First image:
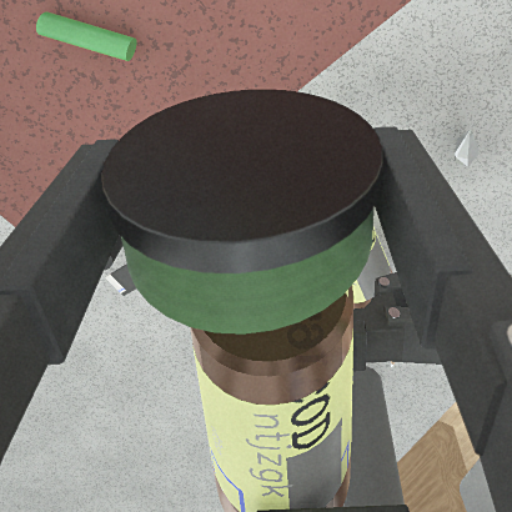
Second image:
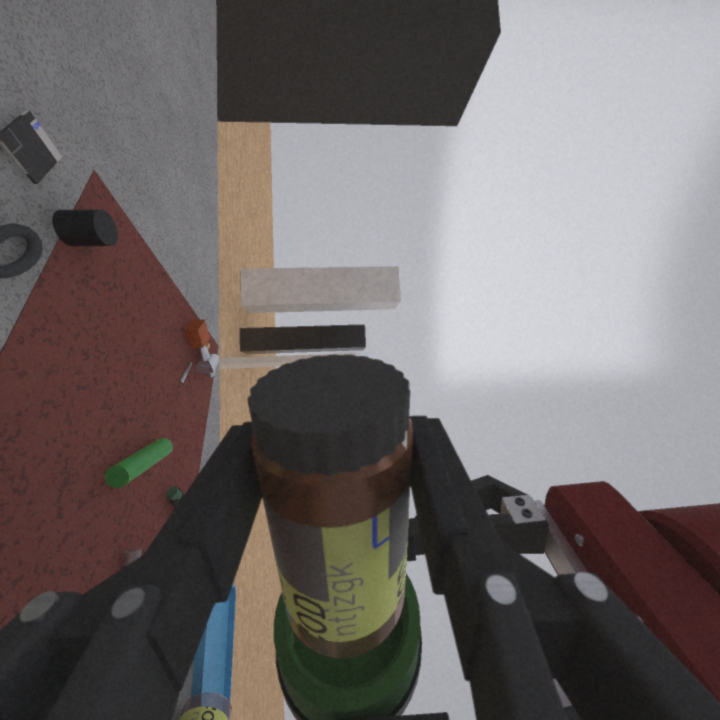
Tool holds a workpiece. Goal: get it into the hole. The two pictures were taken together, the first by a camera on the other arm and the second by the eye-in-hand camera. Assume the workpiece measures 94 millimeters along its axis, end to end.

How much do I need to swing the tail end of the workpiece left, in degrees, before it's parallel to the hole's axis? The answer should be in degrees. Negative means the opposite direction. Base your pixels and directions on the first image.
0
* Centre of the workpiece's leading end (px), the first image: (270, 282)
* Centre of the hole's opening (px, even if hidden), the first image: (251, 217)
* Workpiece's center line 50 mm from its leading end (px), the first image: (278, 397)
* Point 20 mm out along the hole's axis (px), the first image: (255, 273)
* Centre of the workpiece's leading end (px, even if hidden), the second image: (345, 585)
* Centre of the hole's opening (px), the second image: (347, 608)
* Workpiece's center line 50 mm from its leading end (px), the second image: (338, 496)
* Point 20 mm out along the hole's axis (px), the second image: (345, 580)
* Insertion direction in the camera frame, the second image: [0.03, 0.92, 0.40]
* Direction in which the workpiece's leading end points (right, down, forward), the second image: [0.03, 0.91, 0.41]
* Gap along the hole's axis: 23.3 mm
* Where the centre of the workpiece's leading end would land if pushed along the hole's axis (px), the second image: (348, 619)
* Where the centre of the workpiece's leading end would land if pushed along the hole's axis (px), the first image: (265, 218)
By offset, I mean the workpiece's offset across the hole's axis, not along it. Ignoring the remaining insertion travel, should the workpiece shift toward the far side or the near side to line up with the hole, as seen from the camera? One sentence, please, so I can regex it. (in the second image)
It should shift toward the far side.
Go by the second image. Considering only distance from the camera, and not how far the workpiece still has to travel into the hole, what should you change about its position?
Move it farther from the camera
